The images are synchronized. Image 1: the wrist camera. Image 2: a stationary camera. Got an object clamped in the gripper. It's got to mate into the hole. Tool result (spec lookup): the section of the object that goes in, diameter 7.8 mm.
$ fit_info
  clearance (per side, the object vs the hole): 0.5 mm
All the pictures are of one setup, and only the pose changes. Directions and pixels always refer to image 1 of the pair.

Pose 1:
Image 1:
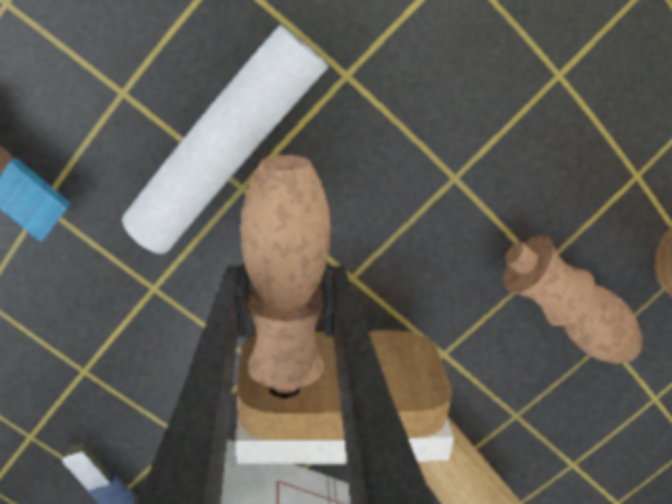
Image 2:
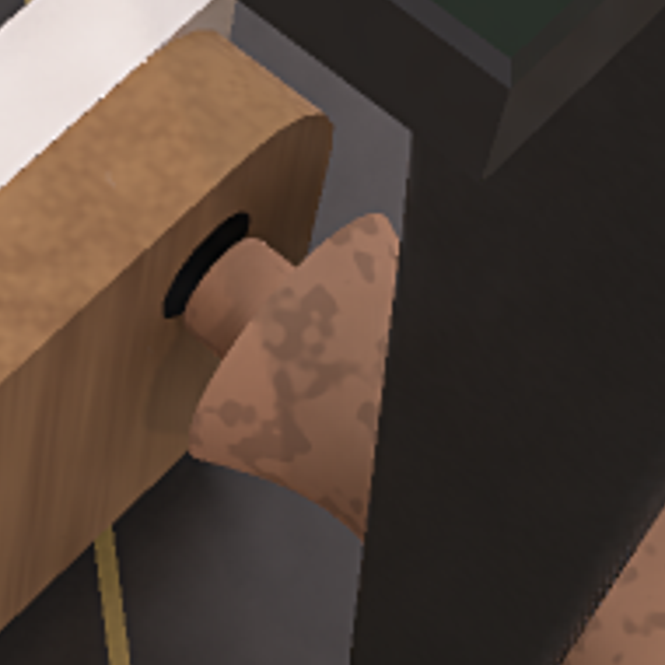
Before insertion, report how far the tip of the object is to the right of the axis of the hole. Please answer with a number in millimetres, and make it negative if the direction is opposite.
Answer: +0.3

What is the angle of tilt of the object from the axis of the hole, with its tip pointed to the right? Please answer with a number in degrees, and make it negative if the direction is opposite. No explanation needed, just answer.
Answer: 0

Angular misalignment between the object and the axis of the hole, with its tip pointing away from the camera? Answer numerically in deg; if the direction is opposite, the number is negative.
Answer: 0

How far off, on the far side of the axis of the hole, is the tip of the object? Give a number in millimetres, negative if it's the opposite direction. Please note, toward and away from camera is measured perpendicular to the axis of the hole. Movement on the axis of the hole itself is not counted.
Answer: +0.2
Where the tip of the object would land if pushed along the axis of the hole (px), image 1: (285, 388)
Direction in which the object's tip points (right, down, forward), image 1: [0.00, 0.87, 0.48]

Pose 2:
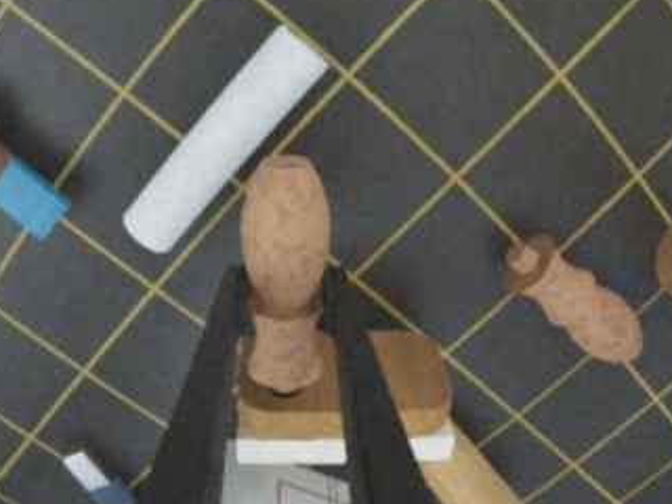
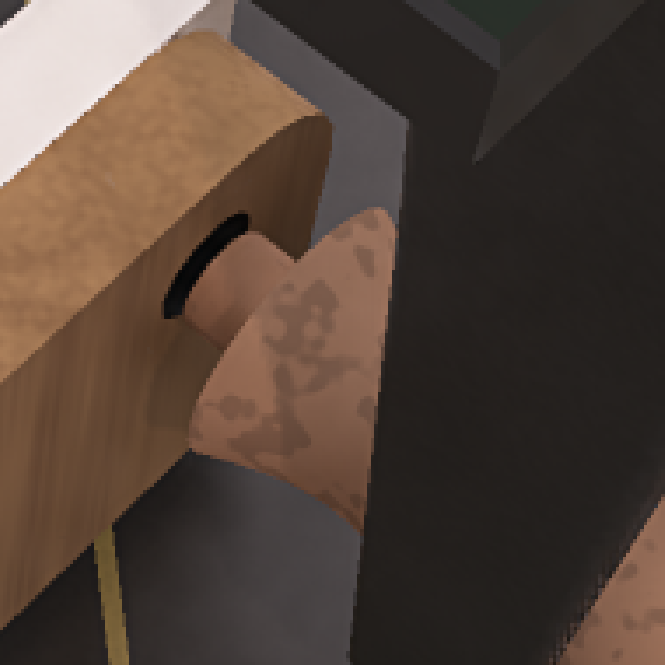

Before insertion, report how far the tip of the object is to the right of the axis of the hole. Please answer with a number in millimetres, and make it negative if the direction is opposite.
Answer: 0.0

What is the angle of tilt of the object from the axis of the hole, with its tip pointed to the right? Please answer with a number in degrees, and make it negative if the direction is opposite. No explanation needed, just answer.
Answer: 0

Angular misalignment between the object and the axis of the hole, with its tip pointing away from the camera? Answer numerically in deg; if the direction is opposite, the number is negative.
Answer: 0

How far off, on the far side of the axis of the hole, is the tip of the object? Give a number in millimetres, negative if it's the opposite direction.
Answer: 0.0
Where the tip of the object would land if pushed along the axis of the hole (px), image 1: (285, 387)
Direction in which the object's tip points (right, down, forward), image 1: [0.00, 0.88, 0.48]
